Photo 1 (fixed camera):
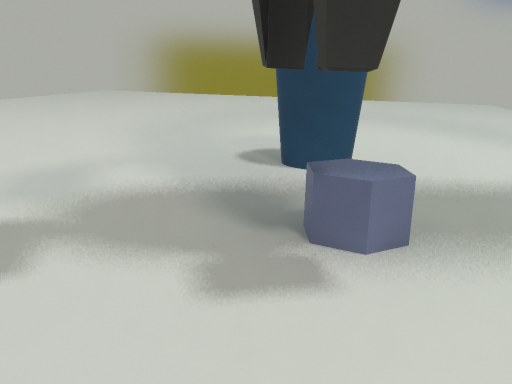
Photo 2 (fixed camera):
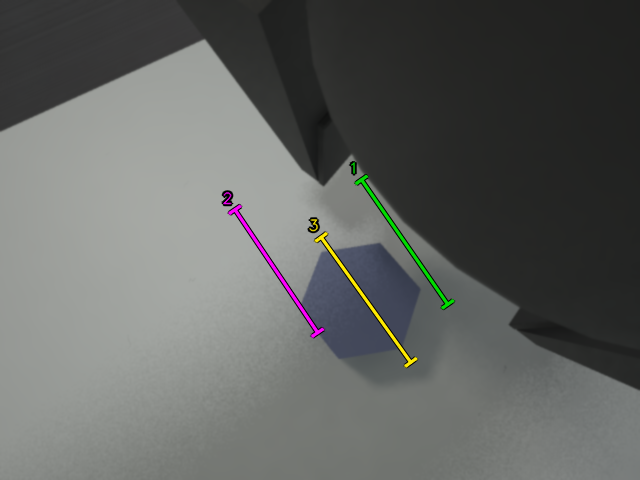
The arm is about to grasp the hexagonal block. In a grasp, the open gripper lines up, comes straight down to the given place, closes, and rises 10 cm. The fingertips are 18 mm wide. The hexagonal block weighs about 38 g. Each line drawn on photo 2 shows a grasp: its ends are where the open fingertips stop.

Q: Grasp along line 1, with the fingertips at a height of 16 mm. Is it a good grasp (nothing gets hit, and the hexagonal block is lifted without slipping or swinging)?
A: No
